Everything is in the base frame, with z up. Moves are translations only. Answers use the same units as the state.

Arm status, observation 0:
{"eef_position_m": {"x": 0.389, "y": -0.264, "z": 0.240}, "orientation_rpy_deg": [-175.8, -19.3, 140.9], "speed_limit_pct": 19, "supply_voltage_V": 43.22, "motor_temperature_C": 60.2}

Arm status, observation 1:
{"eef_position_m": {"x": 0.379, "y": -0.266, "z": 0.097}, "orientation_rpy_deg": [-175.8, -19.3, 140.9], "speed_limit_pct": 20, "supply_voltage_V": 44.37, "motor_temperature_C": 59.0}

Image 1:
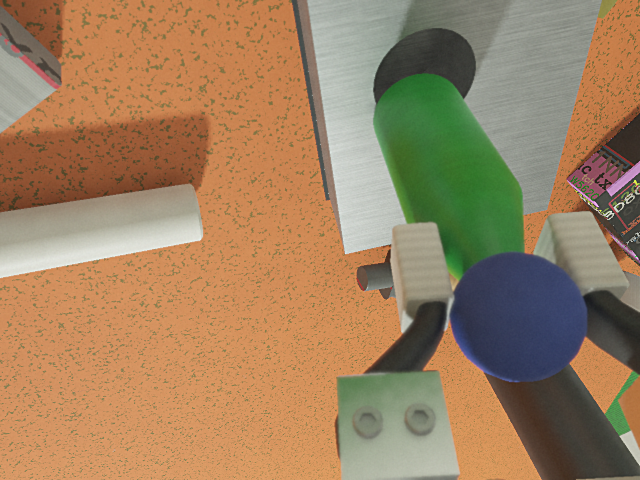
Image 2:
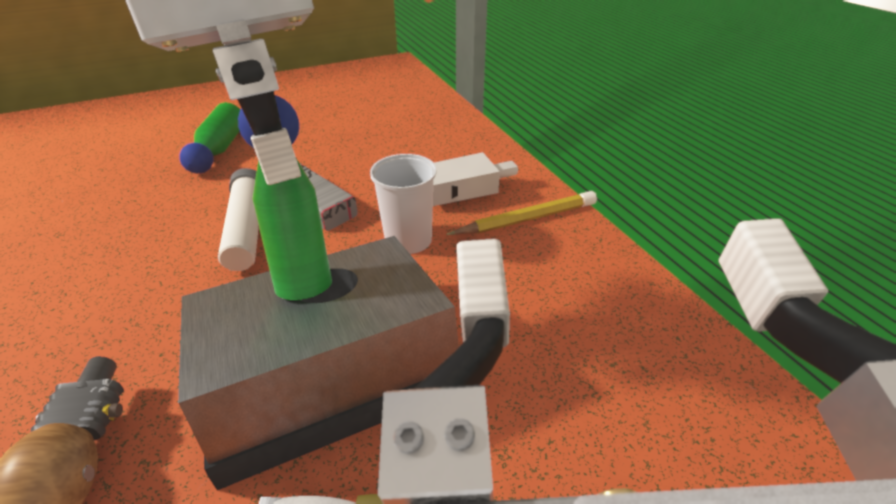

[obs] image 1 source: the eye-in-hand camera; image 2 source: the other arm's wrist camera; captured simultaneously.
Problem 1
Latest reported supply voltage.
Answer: 44.37 V

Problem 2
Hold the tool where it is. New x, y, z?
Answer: {"x": 0.379, "y": -0.266, "z": 0.097}
